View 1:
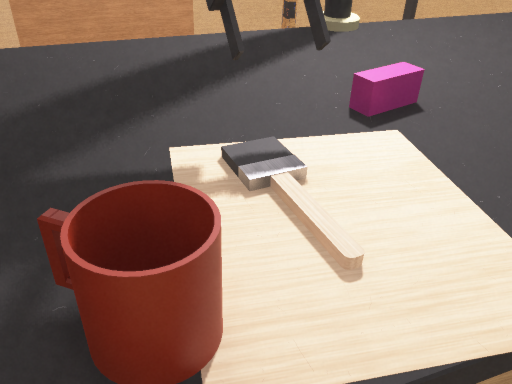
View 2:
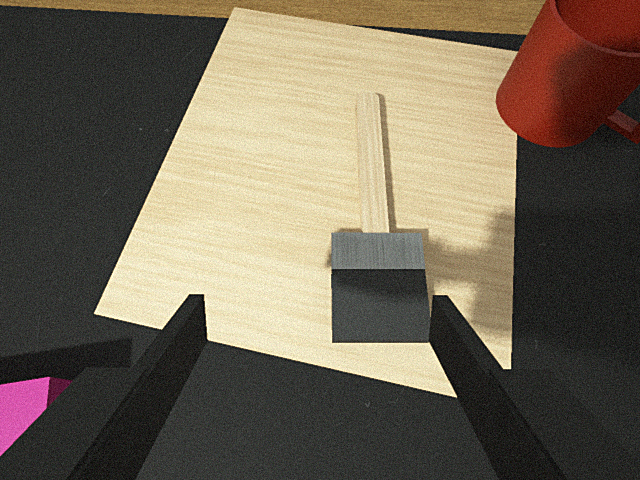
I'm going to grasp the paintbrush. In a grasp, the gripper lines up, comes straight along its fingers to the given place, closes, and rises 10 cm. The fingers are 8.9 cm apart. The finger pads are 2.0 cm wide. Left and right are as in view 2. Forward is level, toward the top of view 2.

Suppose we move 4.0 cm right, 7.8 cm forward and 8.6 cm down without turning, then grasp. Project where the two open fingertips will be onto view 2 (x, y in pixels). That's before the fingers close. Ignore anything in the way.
(312, 232) and (444, 232)

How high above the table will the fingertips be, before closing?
1.4 cm

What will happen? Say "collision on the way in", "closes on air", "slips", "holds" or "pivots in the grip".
holds

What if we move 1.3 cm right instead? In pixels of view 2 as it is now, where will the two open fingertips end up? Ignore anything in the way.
(239, 315) and (462, 316)

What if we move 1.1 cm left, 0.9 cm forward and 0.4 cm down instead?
(186, 297) and (399, 298)

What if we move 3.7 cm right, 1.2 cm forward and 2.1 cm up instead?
(298, 269) and (542, 270)

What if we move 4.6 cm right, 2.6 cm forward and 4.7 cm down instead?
(320, 289) and (487, 290)

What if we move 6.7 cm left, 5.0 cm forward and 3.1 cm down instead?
(103, 234) and (274, 235)

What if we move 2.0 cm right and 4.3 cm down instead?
(268, 336) and (448, 337)

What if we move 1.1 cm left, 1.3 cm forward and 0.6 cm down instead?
(188, 288) and (397, 289)

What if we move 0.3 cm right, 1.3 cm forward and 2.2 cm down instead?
(228, 299) and (421, 300)
